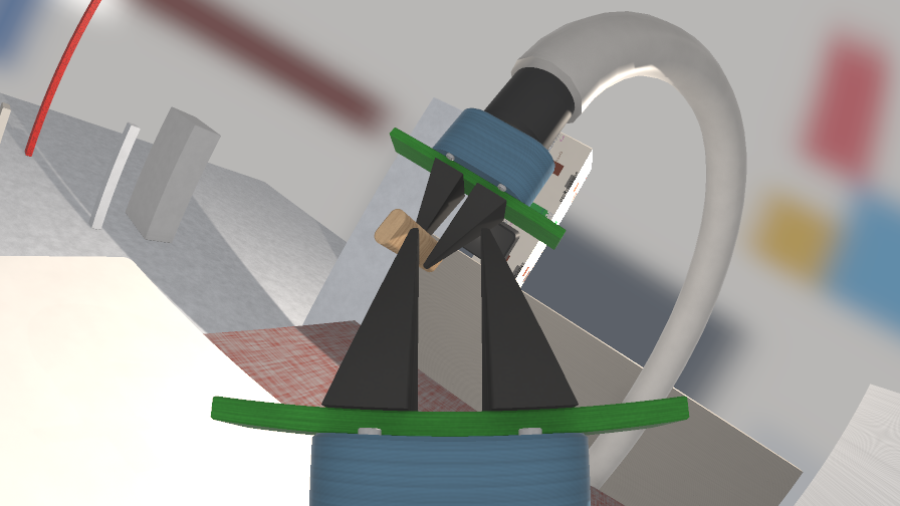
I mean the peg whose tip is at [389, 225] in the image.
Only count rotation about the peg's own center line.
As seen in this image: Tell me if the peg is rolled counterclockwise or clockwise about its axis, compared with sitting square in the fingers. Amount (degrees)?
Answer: 5° clockwise
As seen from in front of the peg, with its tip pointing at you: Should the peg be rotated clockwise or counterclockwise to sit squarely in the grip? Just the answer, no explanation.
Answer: counterclockwise
